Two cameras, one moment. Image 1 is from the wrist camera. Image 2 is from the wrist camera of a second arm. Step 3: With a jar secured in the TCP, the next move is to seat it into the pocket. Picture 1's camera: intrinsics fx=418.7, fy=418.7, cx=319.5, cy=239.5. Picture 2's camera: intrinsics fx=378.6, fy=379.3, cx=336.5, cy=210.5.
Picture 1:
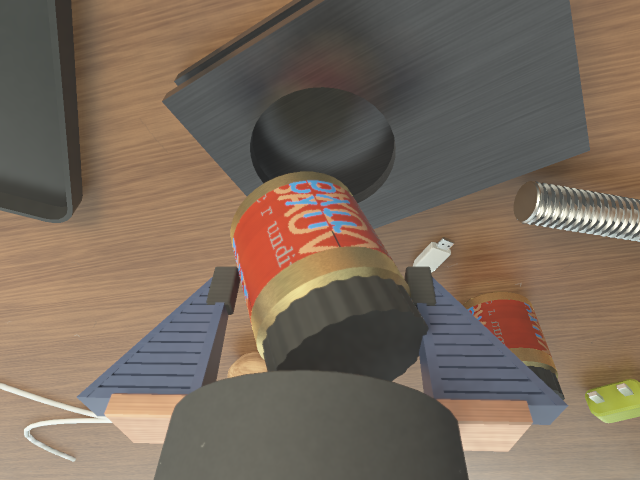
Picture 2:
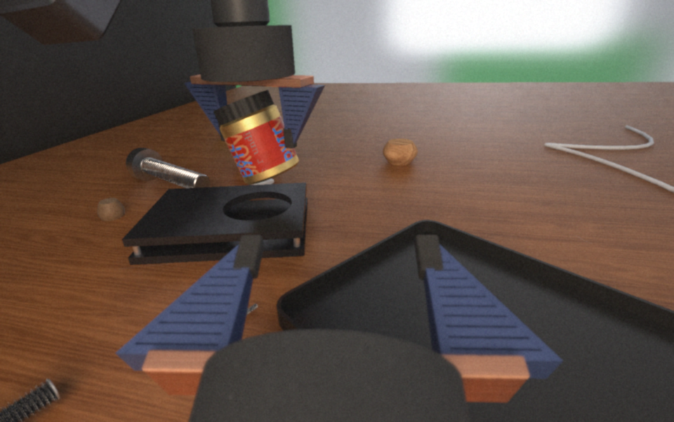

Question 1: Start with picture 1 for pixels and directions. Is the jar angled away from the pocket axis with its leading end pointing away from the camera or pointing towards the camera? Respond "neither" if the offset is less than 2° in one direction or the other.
Away
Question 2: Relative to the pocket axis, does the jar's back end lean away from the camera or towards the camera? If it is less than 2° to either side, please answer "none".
Towards
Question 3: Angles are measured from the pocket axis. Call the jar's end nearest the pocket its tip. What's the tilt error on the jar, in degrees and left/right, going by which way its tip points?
20° left
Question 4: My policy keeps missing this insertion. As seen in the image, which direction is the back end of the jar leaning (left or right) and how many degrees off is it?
Right, 20 degrees
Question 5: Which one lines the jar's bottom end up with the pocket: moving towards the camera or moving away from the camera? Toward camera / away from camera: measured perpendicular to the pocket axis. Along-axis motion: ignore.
Towards
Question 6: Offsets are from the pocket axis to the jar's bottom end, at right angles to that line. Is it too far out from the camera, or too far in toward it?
Too far out from the camera, 13.9 mm.
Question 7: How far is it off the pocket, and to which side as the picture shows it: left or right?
9.0 mm to the left
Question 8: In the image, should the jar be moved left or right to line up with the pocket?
Right
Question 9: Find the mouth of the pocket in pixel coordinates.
[322, 156]
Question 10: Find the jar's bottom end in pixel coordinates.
[294, 223]
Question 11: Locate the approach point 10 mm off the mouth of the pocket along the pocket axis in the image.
[321, 171]
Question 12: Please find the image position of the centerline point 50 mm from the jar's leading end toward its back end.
[337, 325]
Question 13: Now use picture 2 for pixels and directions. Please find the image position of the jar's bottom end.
[273, 173]
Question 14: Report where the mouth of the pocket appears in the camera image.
[257, 204]
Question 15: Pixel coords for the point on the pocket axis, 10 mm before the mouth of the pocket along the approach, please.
[256, 194]
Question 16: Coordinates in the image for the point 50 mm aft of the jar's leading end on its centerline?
[248, 117]
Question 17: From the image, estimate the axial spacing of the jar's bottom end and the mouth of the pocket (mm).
26.4 mm
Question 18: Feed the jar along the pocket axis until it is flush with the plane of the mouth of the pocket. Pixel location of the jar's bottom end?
[276, 201]
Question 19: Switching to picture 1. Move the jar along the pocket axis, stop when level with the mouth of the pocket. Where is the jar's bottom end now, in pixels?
[298, 181]
